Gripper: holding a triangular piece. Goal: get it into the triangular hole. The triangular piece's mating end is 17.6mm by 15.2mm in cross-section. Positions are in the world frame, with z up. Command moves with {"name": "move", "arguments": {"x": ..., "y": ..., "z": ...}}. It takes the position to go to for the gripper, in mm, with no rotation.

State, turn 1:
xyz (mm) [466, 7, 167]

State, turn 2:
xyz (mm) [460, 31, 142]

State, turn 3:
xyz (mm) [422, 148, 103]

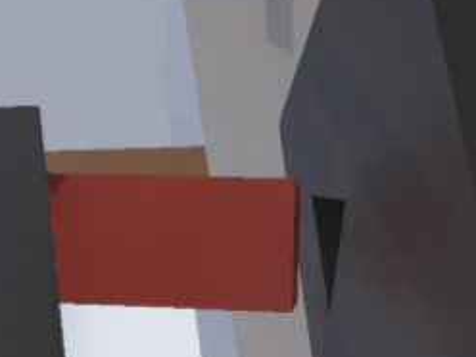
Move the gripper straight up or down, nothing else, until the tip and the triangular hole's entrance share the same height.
{"name": "move", "arguments": {"x": 422, "y": 148, "z": 98}}
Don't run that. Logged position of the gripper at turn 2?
[460, 31, 142]
